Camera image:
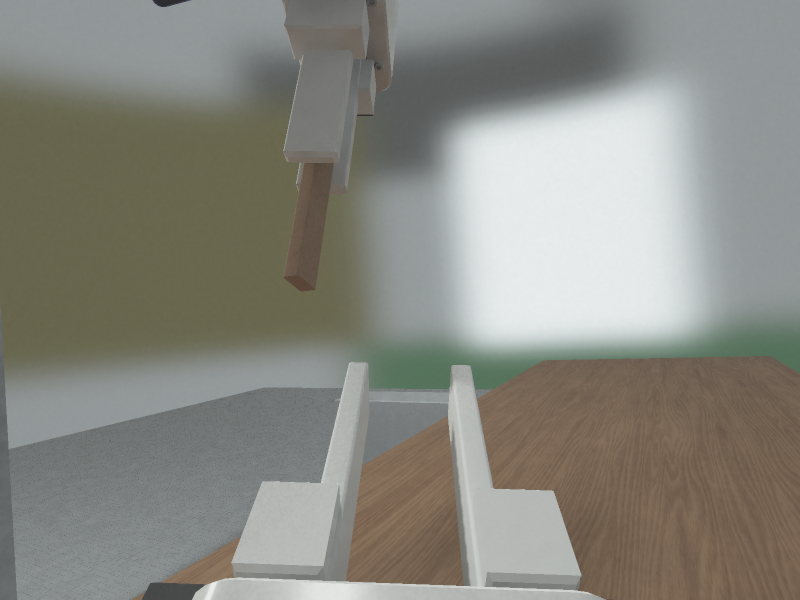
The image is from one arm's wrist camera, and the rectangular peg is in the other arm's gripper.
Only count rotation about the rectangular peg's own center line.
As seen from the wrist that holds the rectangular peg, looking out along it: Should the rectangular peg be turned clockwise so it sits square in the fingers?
No

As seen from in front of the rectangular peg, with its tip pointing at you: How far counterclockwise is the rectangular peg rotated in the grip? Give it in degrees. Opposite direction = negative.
17
